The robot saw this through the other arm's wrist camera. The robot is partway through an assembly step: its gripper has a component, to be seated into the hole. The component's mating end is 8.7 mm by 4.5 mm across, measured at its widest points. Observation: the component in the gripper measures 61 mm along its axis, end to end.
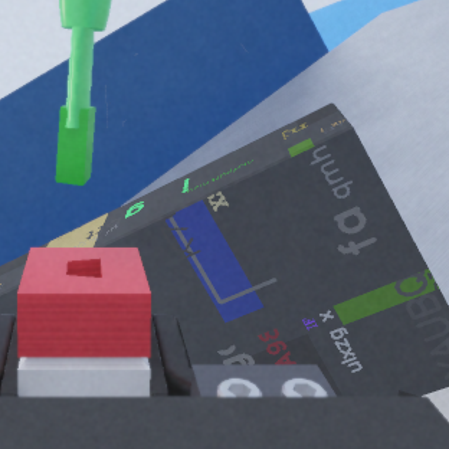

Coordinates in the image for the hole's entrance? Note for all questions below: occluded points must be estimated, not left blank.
(84, 267)
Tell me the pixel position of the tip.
(73, 180)
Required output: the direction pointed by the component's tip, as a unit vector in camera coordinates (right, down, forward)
[-0.07, 0.99, 0.09]
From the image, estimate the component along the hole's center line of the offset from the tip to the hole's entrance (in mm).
14.7
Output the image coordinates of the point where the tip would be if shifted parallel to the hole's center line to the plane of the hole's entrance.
(73, 270)
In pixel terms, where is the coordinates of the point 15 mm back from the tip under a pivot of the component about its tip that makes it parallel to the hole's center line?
(72, 85)
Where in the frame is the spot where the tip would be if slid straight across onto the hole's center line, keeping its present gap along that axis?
(84, 178)
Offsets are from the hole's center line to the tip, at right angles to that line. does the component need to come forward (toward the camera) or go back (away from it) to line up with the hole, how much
back, 1.5 mm
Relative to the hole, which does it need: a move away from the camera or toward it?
away
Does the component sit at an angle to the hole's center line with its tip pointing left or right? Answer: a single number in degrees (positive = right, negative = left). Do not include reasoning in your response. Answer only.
-4
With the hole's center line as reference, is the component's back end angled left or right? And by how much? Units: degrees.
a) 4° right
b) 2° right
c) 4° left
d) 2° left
a
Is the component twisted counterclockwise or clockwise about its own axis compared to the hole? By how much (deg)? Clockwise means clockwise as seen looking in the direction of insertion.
8° clockwise
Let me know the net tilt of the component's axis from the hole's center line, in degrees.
4
